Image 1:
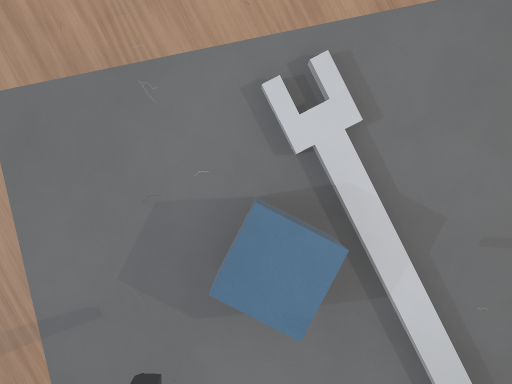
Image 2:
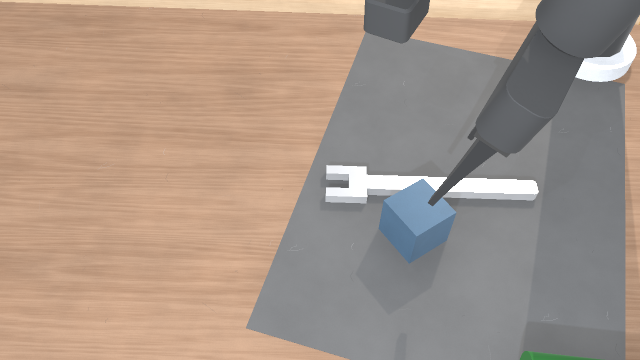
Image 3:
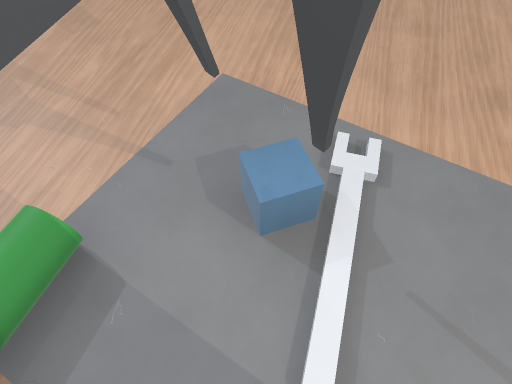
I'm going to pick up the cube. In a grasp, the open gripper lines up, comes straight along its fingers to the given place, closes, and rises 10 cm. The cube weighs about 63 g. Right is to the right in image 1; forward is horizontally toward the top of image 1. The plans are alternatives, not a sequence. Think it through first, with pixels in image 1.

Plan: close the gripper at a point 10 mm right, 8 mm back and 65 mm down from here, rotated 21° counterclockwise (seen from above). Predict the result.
Open fingertips: (224, 350) and (372, 300)
Their height above the table: 34 mm
Way in: clear.
The fingers overlap it by 7 mm from their tips.
They meet a corner or a slope.
That's too steep for friction to hold.
Answer: It slips out as the fingers close.

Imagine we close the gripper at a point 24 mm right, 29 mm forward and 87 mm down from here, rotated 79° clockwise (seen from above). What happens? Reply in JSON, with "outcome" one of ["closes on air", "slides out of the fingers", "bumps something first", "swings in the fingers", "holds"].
Open fingertips: (315, 159) and (335, 299)
Their height above the table: 13 mm
Way in: clear.
The fingers overlap it by 30 mm from their tips.
They meet a corner or a slope.
That's too steep for friction to hold.
Answer: {"outcome": "slides out of the fingers"}

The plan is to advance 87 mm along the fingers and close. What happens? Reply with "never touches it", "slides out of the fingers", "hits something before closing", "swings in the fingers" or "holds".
Open fingertips: (204, 241) and (347, 246)
Their height above the table: 16 mm
Way in: clear.
The fingers overlap it by 27 mm from their tips.
Width at the pads: 49 mm
Once gripped, the pads press on it about 15° from head-on.
Weight: about 63 g
Center of mass: (276, 261)
The pads can hold that.
Answer: holds

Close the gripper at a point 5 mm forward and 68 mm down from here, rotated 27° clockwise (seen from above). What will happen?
Open fingertips: (208, 255) and (343, 330)
Their height above the table: 32 mm
Way in: clear.
The fingers overlap it by 10 mm from their tips.
Width at the pads: 41 mm
Once gripped, the pads press on it head-on.
Weight: about 63 g
Center of mass: (276, 261)
The pads can hold that.
Answer: It's held firmly, and lifts cleanly.
